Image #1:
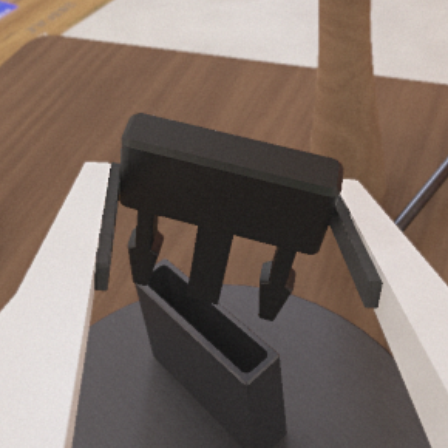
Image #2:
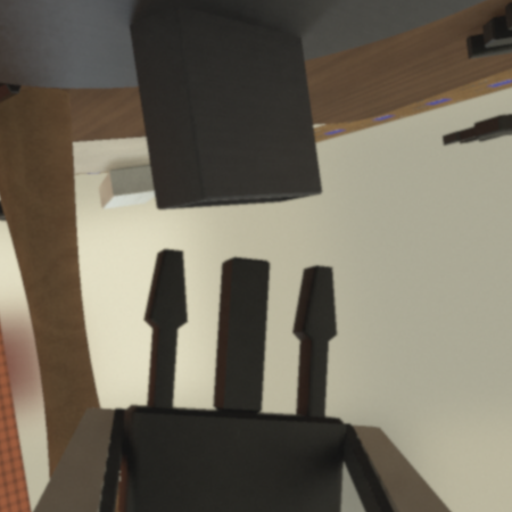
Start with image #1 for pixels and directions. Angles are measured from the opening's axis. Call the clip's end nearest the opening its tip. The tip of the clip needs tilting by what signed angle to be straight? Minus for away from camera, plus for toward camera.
+9.8°
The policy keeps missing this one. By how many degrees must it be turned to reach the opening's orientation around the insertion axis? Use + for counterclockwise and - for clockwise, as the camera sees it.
-35.6°
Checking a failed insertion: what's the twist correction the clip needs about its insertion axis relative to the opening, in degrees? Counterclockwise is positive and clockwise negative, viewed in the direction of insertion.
-35.6°
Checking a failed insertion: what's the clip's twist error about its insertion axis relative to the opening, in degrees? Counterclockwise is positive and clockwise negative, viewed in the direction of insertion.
35.6°
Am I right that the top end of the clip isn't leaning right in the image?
No
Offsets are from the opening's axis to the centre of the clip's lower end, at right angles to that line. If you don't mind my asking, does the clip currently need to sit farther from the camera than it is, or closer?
farther
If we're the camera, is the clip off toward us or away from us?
toward us
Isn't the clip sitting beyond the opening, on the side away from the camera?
No
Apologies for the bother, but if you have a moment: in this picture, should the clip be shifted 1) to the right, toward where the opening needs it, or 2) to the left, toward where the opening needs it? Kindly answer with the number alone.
2
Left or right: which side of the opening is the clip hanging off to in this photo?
right
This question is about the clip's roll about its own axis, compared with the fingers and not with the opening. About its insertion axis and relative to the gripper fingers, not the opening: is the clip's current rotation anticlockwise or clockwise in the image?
clockwise
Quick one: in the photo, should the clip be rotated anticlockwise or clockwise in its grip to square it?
It should be rotated anticlockwise in its grip.
